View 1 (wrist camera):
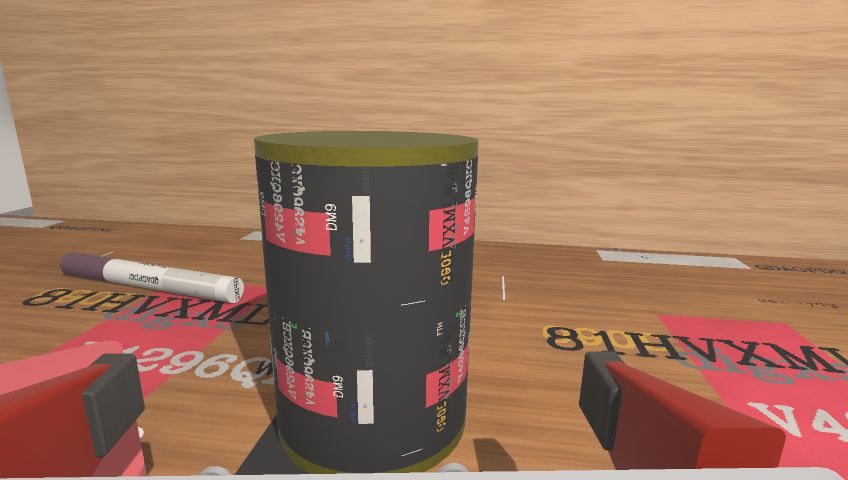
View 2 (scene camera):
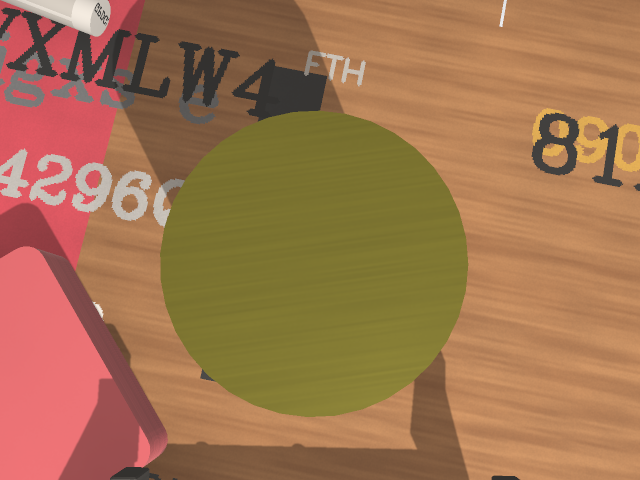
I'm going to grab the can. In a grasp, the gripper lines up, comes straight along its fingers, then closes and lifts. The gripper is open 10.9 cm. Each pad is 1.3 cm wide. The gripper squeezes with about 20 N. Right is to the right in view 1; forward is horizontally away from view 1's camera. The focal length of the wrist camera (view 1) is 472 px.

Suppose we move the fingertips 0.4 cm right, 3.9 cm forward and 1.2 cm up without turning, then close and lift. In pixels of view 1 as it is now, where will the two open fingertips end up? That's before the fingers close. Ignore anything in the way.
(220, 279) and (559, 280)

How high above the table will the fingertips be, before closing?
6.7 cm

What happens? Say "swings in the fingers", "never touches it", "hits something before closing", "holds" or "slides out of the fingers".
slides out of the fingers

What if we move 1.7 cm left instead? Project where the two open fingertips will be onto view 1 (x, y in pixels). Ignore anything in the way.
(70, 381) and (513, 378)

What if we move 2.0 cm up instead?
(128, 306) and (590, 306)

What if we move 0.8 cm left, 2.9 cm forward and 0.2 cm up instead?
(170, 319) and (527, 319)

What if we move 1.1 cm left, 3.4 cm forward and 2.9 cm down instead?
(181, 401) and (508, 398)

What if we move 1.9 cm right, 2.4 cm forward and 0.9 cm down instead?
(255, 363) and (613, 361)

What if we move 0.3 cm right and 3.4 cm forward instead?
(213, 320) and (556, 320)

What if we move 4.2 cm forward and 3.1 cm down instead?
(224, 392) and (533, 389)
